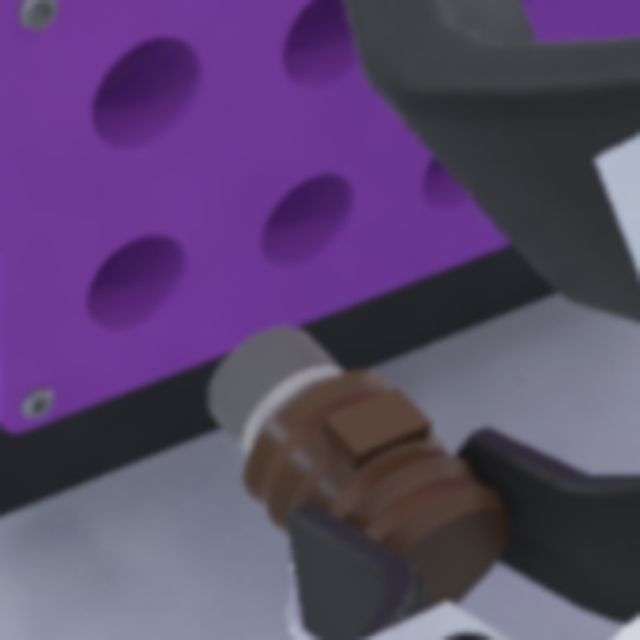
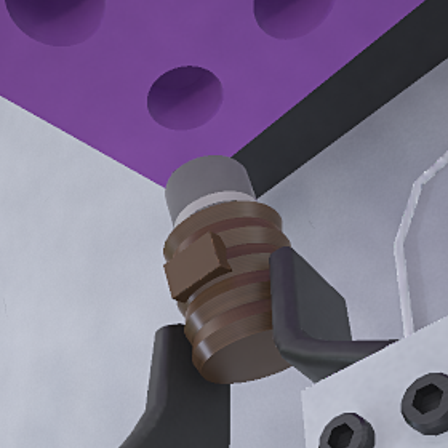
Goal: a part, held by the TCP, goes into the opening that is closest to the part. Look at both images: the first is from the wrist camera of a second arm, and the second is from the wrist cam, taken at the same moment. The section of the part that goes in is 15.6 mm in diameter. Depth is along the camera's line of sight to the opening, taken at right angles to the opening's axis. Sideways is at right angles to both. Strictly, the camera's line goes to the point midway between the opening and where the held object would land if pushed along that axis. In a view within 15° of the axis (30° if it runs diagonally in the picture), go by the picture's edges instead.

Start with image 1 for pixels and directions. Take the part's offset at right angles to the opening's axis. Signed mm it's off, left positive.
-3.6 mm
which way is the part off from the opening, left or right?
right
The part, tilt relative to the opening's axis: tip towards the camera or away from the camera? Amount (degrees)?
towards, 2°
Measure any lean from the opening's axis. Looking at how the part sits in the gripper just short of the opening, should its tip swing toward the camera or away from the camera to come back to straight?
Its tip should swing 2° away from the camera.
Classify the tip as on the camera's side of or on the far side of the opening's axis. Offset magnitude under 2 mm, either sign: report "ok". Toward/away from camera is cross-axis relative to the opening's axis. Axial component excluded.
camera's side
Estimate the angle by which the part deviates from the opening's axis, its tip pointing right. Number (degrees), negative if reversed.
1
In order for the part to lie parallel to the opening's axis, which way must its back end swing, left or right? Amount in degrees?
right, 1°
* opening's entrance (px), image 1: [137, 283]
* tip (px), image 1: [257, 372]
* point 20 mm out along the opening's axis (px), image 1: [217, 370]
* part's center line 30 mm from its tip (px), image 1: [407, 539]
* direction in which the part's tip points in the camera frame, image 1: [-0.45, -0.61, 0.65]
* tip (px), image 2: [205, 184]
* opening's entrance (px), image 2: [185, 100]
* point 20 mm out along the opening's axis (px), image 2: [207, 173]
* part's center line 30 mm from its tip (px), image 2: [251, 327]
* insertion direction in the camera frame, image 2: [-0.26, -0.88, 0.40]
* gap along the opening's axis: 26.3 mm
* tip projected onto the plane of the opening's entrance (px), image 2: [176, 84]
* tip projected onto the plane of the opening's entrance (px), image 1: [147, 256]
